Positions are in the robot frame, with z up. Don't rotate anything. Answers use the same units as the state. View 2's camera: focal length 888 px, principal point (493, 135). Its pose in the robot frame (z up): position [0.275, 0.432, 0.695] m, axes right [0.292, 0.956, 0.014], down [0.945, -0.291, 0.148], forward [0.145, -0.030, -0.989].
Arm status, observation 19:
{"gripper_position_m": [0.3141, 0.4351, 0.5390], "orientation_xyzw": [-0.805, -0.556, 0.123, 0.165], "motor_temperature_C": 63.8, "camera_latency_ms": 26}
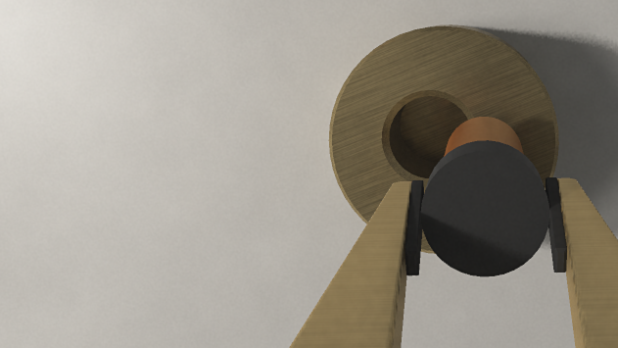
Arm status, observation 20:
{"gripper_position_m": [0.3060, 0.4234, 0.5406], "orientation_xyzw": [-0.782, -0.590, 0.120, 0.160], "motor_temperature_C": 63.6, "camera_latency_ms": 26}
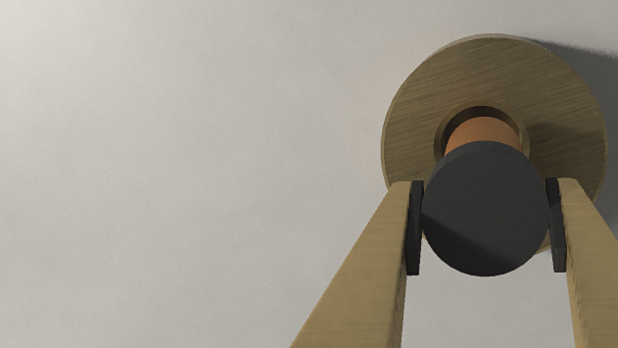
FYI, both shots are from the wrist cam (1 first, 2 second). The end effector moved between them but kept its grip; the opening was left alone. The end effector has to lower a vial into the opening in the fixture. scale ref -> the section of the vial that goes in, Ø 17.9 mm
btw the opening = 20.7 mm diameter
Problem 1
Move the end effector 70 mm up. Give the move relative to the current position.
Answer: [0.0000, 0.0000, 0.0700]
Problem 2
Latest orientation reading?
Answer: [-0.782, -0.590, 0.120, 0.160]
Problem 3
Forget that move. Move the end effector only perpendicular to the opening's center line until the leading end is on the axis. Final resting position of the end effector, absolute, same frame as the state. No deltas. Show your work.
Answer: Now at [0.3060, 0.4234, 0.5406]
Move by [0.0003, -0.0007, 0.0000]
x: 0.3060 + 0.0003 = 0.3063
y: 0.4234 - 0.0007 = 0.4227
z: 0.5406 + 0.0000 = 0.5406
=> [0.3063, 0.4227, 0.5406]
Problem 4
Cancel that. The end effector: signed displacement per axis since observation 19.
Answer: [-0.0081, -0.0117, 0.0016]
